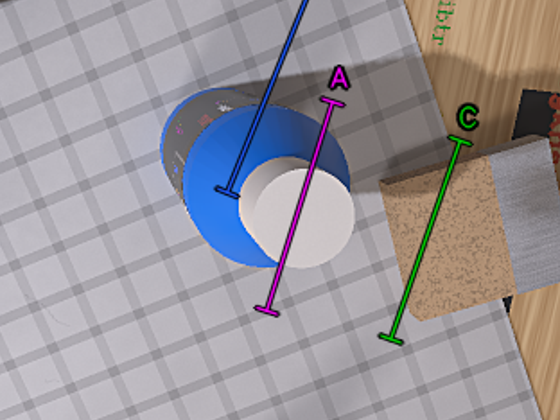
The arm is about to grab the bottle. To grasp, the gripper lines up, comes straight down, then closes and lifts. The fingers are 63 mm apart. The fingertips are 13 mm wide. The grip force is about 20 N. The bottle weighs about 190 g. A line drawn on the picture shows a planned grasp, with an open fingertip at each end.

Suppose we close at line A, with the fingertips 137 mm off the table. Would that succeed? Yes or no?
Yes
